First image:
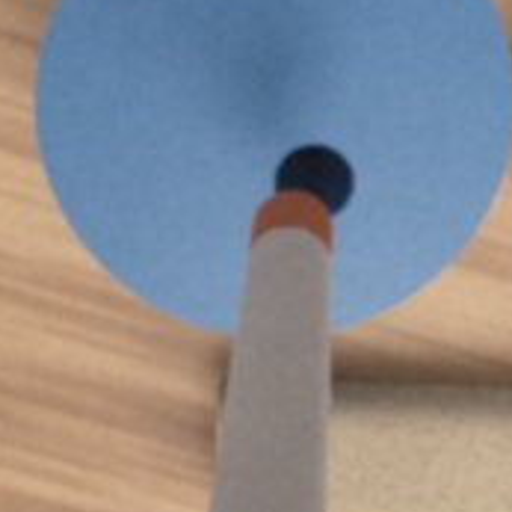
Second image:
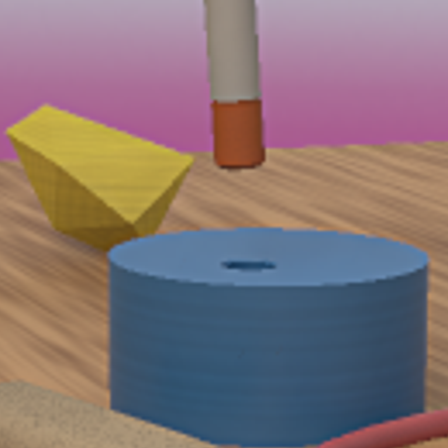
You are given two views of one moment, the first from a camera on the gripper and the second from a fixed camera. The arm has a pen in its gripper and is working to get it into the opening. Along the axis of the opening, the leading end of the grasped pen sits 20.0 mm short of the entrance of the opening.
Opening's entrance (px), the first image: [313, 183]
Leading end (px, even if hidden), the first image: [292, 225]
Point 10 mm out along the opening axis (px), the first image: [315, 203]
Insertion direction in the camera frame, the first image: [0.03, -0.32, 0.95]
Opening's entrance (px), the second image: [249, 264]
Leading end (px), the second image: [240, 166]
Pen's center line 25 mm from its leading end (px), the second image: [232, 44]
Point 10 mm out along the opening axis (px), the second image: [249, 216]
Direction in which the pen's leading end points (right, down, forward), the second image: [0.05, 0.96, 0.27]
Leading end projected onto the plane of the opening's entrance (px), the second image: [239, 262]
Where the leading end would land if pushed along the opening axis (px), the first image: [291, 182]

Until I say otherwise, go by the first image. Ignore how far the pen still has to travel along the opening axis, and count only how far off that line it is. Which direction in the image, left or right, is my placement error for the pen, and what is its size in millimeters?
Left, 3.2 mm

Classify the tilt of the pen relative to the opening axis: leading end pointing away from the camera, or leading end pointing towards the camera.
Towards

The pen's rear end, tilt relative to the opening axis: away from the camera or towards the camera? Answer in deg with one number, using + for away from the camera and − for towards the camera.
3

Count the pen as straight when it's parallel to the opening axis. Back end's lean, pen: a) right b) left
b

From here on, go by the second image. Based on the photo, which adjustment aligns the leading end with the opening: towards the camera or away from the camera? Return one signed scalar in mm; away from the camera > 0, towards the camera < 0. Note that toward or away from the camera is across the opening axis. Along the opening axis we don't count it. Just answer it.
-2.5

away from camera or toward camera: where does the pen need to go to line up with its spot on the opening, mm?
toward camera, 2.5 mm
